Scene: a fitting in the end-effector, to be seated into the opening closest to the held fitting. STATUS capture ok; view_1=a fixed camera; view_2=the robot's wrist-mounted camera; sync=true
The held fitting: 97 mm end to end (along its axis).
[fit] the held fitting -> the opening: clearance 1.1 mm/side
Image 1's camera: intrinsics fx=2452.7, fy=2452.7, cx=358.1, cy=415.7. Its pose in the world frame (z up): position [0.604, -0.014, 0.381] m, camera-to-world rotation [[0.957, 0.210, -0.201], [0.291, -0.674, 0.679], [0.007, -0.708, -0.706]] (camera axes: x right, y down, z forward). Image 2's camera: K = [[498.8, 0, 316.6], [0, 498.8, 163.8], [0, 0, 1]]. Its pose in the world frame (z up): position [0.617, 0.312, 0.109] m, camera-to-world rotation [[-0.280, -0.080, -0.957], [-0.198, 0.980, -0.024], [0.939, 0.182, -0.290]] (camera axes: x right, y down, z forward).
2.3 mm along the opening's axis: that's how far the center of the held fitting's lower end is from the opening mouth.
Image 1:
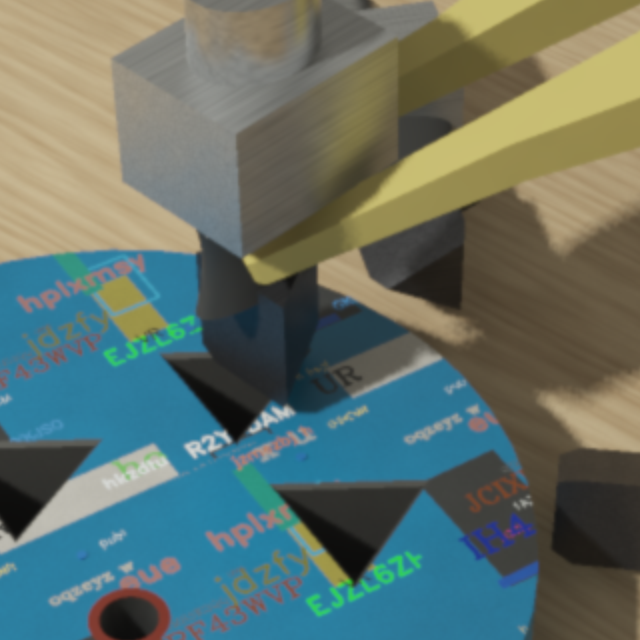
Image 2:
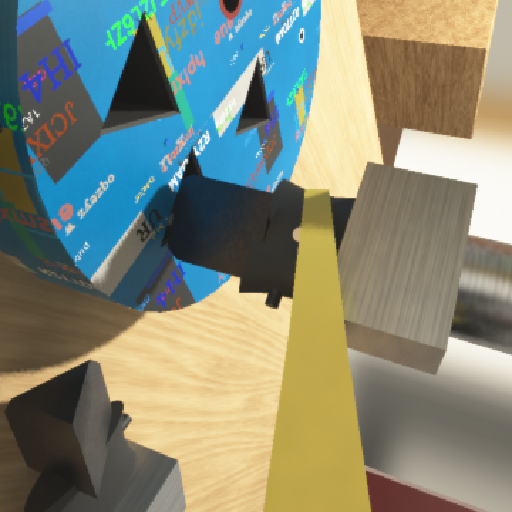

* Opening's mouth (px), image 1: (235, 381)
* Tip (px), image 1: (270, 371)
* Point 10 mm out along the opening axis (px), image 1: (234, 346)
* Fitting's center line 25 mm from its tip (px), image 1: (265, 279)
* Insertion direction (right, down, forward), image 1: [-0.01, 0.71, 0.71]
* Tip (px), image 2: (184, 211)
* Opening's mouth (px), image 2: (191, 201)
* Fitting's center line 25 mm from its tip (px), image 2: (259, 231)
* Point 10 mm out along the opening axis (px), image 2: (218, 208)
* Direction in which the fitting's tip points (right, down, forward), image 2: [-0.94, -0.20, 0.27]
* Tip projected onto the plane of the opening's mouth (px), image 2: (177, 210)
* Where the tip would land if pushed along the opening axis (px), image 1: (270, 379)
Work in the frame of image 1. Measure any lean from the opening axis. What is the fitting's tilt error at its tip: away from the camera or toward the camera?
The tip is off by 2° toward the camera.
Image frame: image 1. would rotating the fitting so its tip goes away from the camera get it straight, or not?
yes
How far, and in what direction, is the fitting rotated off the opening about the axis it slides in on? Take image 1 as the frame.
13 degrees counterclockwise
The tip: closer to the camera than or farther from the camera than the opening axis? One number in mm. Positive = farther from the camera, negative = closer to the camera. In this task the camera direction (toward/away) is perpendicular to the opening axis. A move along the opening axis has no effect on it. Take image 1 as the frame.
0.3
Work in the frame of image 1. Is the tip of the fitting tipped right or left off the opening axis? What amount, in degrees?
1 degree right
